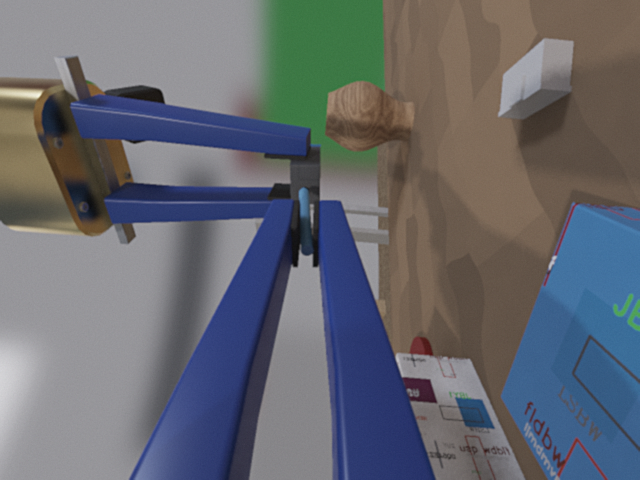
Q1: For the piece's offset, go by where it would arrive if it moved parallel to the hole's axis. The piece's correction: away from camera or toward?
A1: Away from the camera.

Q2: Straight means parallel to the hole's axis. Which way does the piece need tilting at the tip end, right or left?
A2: Right

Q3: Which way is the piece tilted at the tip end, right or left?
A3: Left
